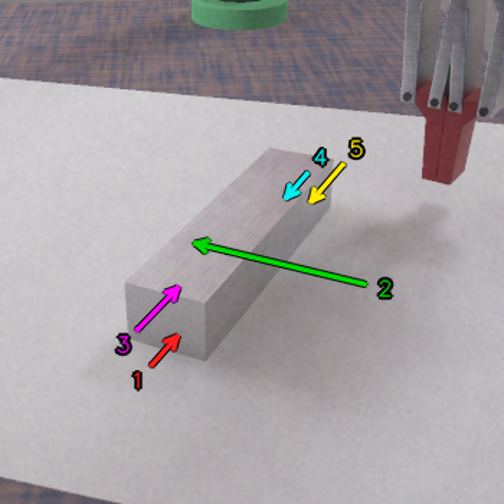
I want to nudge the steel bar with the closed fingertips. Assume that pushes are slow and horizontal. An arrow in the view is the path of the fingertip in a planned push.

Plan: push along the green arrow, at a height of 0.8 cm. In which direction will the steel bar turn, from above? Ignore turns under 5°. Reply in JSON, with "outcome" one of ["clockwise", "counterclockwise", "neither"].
{"outcome": "clockwise"}
